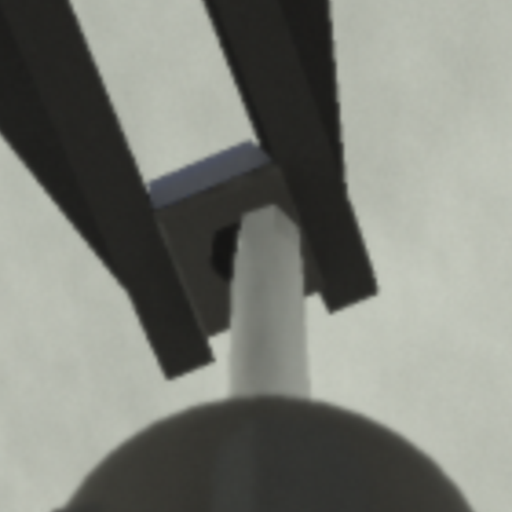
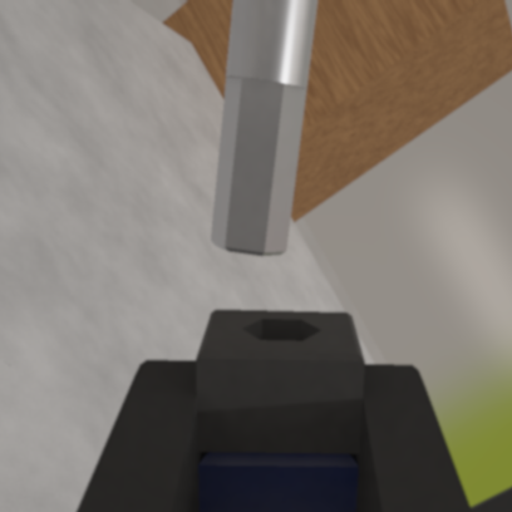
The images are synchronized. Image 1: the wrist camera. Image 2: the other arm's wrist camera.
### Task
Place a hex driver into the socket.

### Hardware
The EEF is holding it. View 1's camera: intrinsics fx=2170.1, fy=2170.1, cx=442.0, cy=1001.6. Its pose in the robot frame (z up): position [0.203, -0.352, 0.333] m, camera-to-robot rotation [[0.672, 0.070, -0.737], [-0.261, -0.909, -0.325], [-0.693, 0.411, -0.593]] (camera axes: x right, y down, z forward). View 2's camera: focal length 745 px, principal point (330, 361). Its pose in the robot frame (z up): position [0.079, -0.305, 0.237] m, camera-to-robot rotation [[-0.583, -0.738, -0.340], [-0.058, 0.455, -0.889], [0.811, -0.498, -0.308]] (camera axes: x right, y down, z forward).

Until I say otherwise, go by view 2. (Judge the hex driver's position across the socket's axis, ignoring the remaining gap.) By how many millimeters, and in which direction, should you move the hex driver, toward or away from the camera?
1 mm away from the camera
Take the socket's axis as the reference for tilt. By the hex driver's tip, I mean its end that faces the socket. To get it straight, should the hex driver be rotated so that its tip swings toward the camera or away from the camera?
Away from the camera
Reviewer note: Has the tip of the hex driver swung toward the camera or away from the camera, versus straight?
The tip has swung 4° toward the camera.
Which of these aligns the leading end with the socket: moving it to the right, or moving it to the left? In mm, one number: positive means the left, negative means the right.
-2
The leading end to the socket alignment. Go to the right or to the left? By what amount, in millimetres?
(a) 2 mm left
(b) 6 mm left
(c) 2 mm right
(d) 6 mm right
c
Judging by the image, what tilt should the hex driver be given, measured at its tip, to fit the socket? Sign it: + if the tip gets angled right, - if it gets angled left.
6°
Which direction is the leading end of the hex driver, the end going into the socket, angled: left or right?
left
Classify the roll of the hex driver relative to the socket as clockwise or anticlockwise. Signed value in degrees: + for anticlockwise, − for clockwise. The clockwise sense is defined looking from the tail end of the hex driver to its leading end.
-4
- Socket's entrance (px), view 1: (242, 254)
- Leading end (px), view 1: (267, 236)
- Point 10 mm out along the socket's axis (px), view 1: (249, 269)
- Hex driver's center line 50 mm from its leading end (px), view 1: (269, 430)
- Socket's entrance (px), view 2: (281, 329)
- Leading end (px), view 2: (248, 250)
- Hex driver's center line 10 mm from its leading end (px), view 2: (266, 83)
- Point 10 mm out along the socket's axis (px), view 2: (284, 177)
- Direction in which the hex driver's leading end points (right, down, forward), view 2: [-0.14, 0.95, 0.26]
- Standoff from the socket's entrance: 6 mm
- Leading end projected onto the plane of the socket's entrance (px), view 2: (247, 333)
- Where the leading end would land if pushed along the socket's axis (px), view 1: (263, 229)
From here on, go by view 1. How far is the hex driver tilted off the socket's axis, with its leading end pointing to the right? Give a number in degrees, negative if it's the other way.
4
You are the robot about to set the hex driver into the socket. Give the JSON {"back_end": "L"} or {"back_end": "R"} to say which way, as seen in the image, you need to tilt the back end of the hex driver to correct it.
{"back_end": "R"}
